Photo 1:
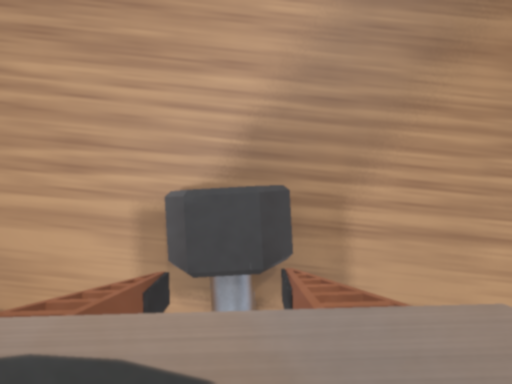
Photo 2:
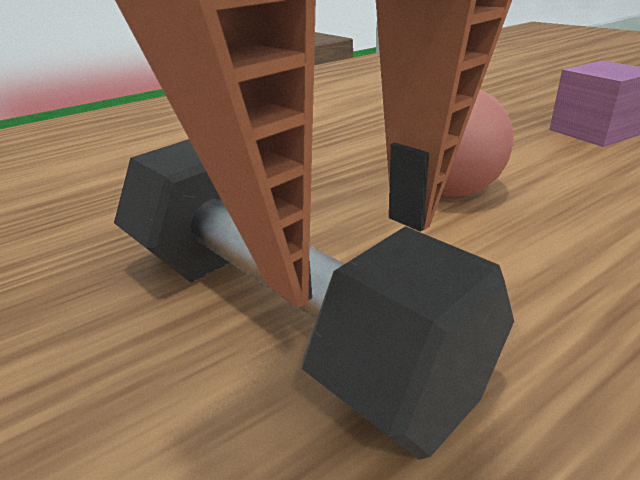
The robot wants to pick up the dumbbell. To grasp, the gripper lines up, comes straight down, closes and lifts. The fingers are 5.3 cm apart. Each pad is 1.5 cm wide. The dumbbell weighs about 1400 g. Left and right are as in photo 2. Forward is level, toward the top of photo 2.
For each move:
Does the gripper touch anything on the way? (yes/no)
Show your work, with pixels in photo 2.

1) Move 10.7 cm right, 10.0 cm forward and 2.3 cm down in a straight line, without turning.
Path of the gripper's tip: (355, 254) to (540, 180)
Height above the table: 5.2 cm to 2.8 cm
After 0.7 cm, a finger hits the dumbbell at (328, 289).
Answer: yes
